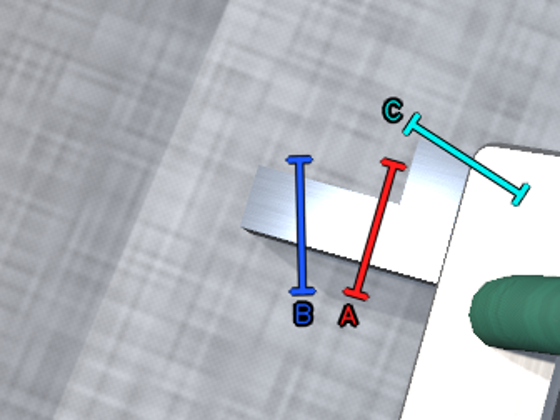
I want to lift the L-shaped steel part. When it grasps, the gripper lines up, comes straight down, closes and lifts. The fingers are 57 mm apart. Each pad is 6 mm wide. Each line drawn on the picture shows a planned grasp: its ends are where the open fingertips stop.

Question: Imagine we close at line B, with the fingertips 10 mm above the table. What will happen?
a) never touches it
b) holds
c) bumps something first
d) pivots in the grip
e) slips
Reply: d
